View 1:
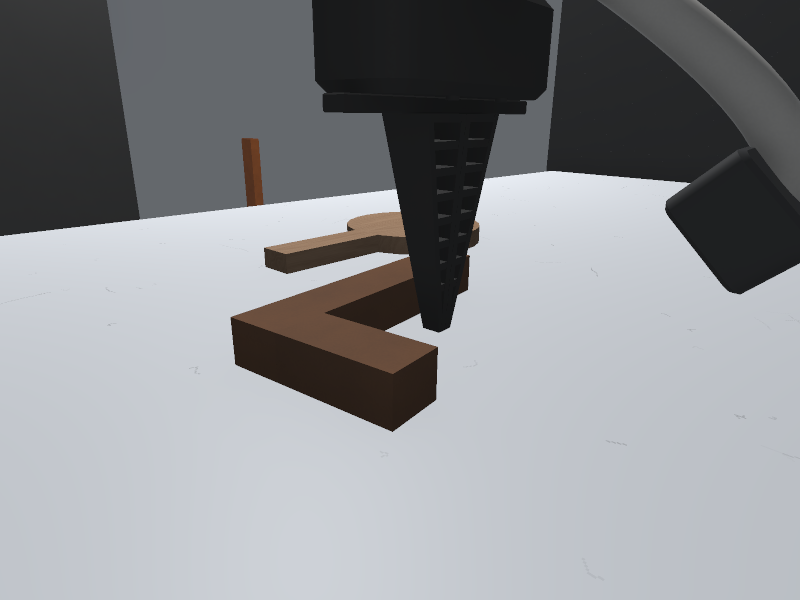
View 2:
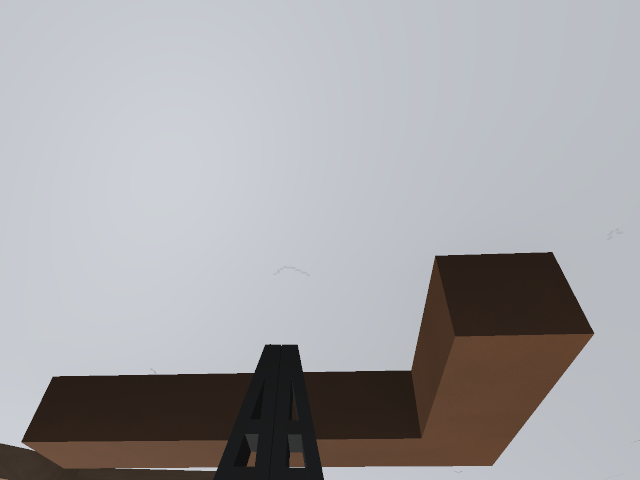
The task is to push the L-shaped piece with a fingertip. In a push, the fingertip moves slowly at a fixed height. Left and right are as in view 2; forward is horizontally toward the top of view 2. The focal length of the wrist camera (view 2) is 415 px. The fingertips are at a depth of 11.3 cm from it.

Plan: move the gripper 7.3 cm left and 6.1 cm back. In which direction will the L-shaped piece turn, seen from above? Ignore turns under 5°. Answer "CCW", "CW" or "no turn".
CCW
